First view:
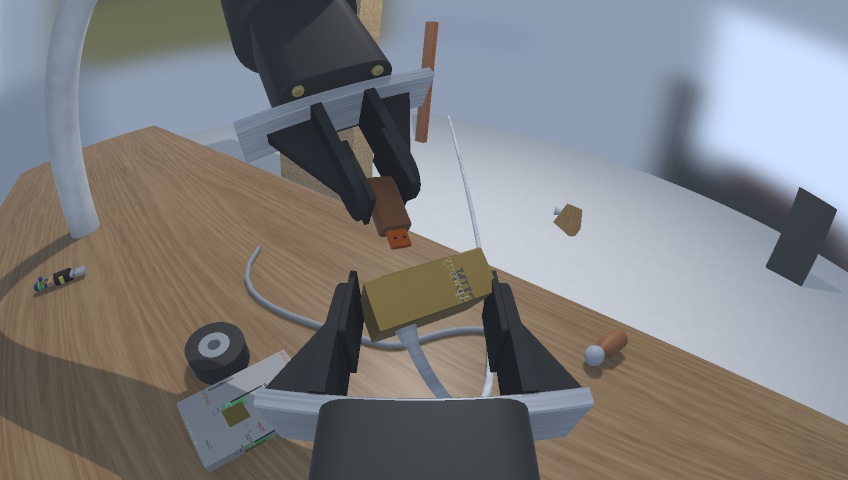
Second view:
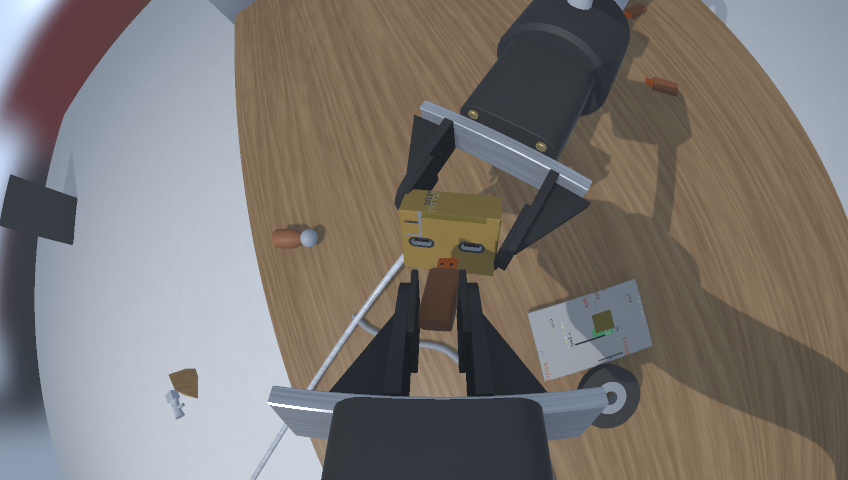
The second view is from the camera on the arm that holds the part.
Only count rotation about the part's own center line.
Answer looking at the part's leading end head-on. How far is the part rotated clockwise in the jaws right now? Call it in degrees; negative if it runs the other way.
12
